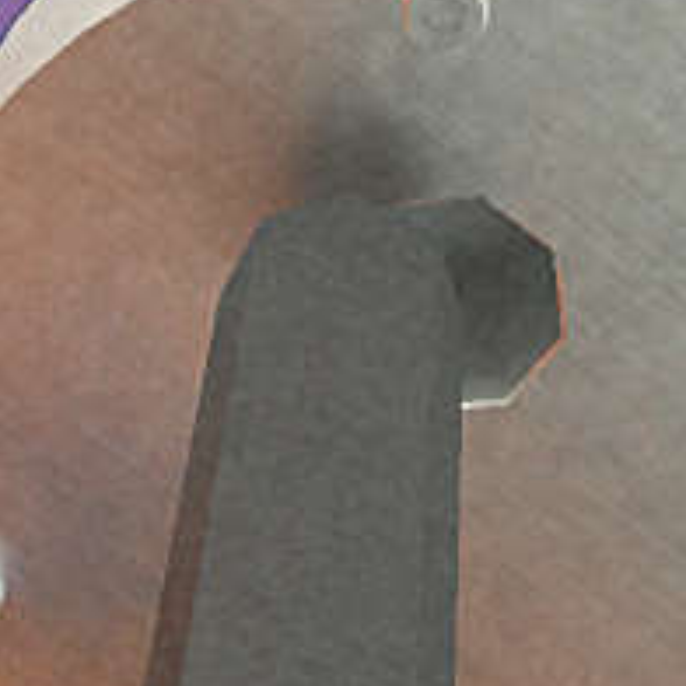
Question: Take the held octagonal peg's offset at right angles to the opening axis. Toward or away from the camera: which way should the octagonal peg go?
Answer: Away from the camera
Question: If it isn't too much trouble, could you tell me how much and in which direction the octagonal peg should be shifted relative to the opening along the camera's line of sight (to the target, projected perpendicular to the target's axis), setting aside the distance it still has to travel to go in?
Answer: 5 mm away from the camera
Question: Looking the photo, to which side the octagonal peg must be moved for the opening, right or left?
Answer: Right
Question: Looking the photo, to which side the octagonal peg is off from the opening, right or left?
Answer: Left
